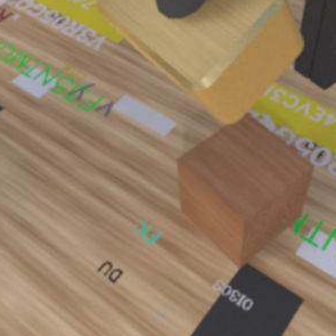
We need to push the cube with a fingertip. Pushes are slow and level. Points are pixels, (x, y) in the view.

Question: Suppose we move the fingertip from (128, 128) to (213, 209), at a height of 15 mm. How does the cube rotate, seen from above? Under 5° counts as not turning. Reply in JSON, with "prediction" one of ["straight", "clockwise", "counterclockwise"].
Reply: {"prediction": "counterclockwise"}
